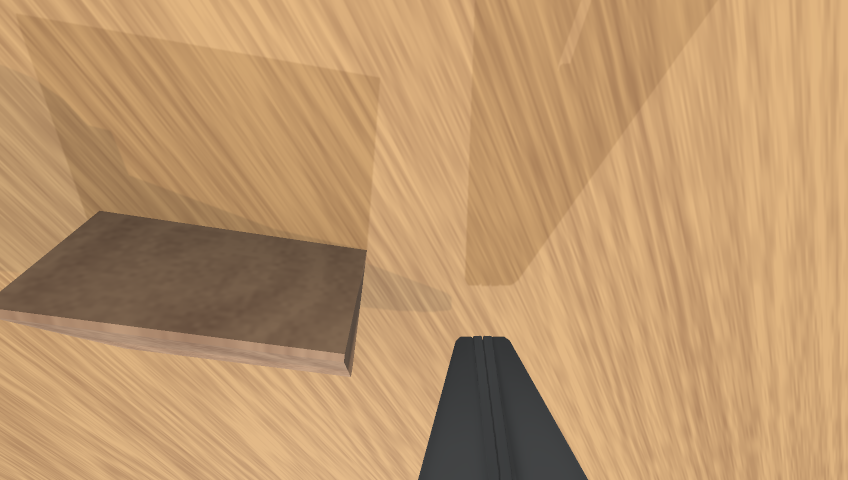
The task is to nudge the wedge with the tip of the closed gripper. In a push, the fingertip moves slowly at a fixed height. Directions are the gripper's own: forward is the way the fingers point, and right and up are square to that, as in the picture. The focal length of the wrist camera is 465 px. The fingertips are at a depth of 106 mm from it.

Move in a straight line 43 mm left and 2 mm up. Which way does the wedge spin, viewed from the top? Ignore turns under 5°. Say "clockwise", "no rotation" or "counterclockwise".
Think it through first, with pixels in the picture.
The push goes from (481, 343) to (294, 338).
In the picture, it goes mostly left.
The center of mass is at (221, 312).
The push's line passes below the center of mass.
Pushing left, below the center of mass, turns it clockwise.
Answer: clockwise

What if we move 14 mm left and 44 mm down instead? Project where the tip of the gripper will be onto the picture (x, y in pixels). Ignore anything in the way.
(423, 456)

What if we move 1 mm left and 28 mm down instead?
(474, 420)
